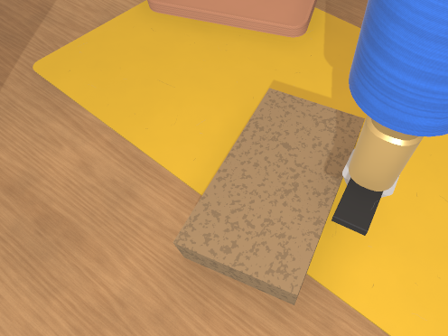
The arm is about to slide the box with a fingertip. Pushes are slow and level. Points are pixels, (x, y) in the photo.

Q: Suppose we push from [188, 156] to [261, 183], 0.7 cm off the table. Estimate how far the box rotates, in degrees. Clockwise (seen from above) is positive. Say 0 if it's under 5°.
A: 0
